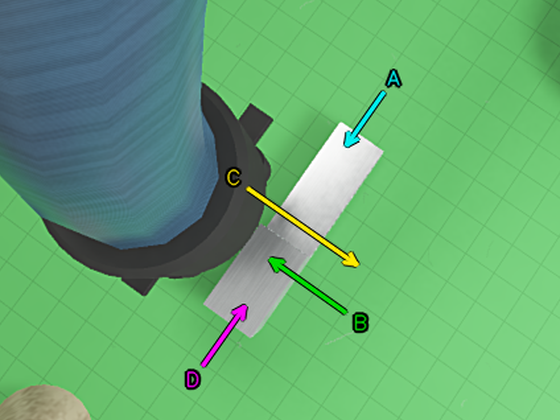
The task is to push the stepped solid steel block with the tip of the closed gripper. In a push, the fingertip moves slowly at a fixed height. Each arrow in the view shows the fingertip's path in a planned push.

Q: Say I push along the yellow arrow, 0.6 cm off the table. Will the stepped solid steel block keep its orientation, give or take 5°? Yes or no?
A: No

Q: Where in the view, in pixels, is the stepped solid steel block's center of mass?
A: (283, 248)

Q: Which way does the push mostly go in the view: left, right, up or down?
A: right

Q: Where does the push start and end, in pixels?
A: From (248, 188) to (356, 264)
